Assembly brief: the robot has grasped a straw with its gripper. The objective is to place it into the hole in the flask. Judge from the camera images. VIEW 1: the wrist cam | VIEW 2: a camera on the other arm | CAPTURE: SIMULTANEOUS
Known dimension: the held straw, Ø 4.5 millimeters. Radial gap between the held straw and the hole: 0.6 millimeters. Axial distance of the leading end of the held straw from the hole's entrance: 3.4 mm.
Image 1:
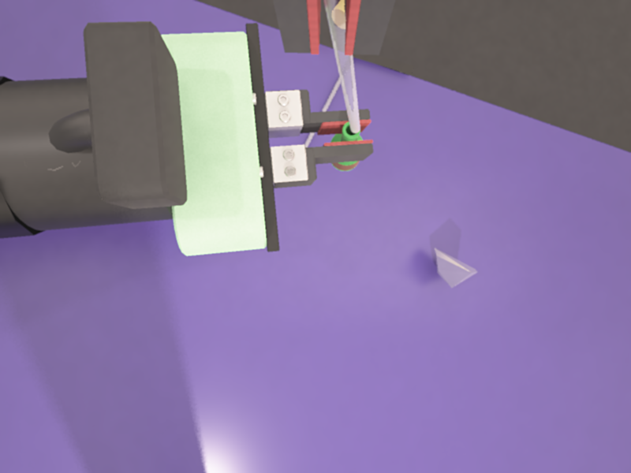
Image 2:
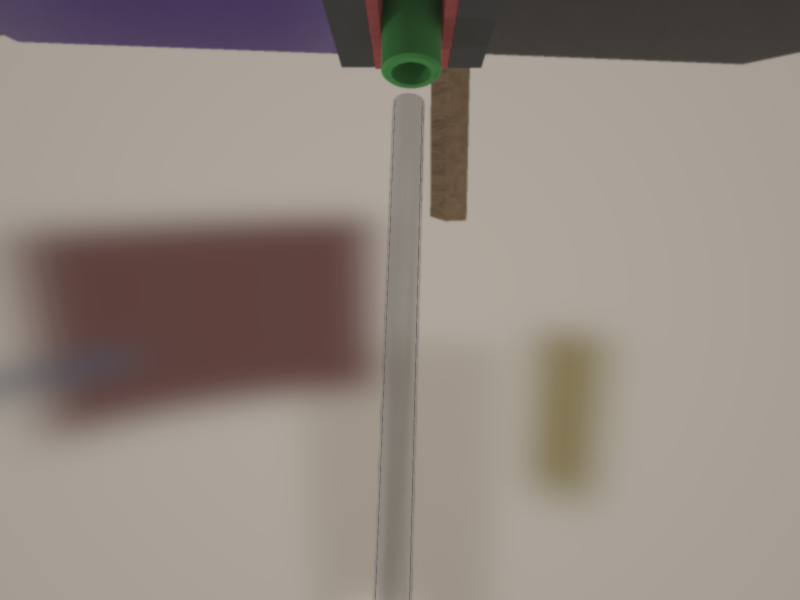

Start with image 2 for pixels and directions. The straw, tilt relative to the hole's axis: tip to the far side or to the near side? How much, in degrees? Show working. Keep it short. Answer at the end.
If it were straight, the straw would be seen about 62° from end-on
It's seen about 56° from end-on
Its rear end leans 62 - 56 = 6° to the near side, so its tip points to the far side
Final answer: 6 degrees to the far side

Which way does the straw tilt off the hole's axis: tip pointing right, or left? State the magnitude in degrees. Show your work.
Tip at (408, 102)
50 mm back along its center line: (396, 475)
If it were straight, that would be at (404, 469)
The difference has a component of 7.3 px left
At about 8.13 px/mm, that's 7.3 / 8.13 = 0.9 mm
Its rear end leans asin(0.9 / 50) = 1° that way, so its tip points right
Final answer: 1 degree right

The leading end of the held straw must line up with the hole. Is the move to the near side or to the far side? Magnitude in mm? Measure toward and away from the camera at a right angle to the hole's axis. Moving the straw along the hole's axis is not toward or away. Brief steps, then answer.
Image 2: tip at (408, 102), hole at (411, 73)
Image 1: tip at (355, 128), hole at (351, 129)
Let g be the gap along the axis, d the offset away from image 2's camera, and s the offset to the right in image 2
s ≈ -0.3 mm
In image 2 it looks 3.8 mm out along the axis: 0.86 g + 0.52 d = 3.8
In image 1 it looks 1.6 mm across the axis (right is positive): 0.94 d - 0.34 s = 1.6
Solving: g = 3.5 mm, d = 1.6 mm
Final answer: 1.6 mm to the near side
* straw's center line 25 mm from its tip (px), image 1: (353, 115)
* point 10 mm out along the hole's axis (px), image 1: (352, 124)
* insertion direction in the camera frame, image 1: [0.02, -0.01, 1.00]
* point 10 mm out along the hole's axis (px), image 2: (410, 142)
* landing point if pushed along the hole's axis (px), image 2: (409, 80)
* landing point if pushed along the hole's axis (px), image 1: (354, 130)

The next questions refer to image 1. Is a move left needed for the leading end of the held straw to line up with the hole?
yes
